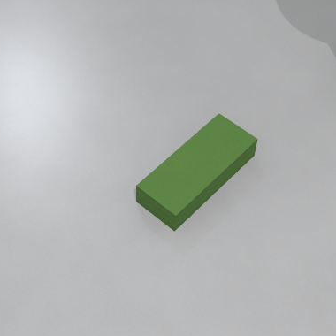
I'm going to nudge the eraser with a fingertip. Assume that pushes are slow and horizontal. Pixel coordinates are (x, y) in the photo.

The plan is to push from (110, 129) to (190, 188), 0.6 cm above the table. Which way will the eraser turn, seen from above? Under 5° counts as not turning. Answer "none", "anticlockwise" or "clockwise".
anticlockwise
